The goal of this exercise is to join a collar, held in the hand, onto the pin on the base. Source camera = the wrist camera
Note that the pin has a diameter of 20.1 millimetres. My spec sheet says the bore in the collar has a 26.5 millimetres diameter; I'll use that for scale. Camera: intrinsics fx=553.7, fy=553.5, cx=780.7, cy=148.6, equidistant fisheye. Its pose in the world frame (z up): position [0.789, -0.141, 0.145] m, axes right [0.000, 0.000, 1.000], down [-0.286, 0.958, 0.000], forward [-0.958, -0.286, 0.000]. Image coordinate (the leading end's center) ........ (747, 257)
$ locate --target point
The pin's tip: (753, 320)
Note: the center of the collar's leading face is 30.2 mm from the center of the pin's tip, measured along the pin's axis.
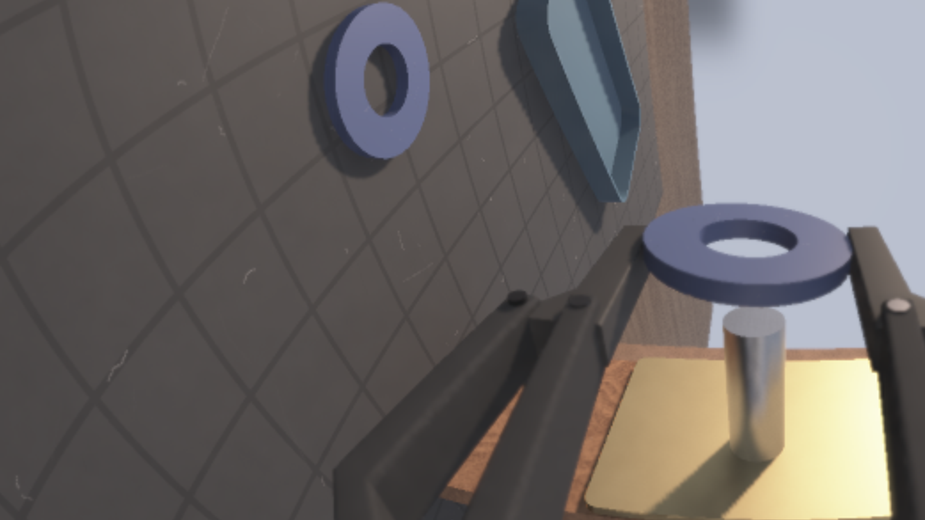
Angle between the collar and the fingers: 93°
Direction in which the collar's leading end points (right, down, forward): [-0.08, 0.97, 0.22]
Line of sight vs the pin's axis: 59°
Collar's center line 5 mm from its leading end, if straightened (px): (746, 240)
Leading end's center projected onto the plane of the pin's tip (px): (749, 350)
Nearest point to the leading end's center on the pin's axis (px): (752, 233)

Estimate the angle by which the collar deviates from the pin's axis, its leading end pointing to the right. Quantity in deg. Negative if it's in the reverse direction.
-5

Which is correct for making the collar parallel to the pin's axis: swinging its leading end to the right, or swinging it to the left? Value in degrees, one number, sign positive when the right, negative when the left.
5

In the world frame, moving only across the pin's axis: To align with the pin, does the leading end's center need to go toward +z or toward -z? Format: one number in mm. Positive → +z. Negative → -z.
0

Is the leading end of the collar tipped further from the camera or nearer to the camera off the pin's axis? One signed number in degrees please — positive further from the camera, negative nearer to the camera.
0

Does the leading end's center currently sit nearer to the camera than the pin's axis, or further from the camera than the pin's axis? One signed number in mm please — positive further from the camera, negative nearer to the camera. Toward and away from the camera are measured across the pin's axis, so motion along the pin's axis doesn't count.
-17

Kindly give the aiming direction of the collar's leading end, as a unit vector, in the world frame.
[-0.49, 0.87, -0.08]

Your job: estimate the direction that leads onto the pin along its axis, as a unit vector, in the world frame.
[-0.50, 0.87, 0.00]

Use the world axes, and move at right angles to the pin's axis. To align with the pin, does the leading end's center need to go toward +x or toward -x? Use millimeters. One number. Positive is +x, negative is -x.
-15

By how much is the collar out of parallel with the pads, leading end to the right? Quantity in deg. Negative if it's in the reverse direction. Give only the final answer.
-5
